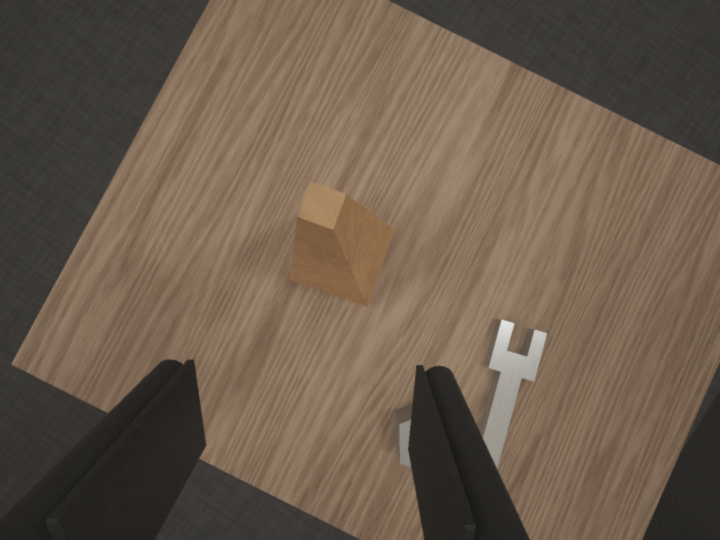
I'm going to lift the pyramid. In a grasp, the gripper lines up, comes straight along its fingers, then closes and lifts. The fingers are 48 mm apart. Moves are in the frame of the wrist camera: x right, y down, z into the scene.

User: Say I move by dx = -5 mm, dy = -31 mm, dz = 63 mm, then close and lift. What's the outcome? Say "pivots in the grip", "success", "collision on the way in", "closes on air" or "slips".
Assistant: success

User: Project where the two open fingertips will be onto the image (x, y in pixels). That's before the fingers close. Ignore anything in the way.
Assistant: (262, 267) and (375, 270)

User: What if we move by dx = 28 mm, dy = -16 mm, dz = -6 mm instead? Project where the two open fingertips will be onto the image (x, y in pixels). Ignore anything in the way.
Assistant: (321, 337) and (547, 343)
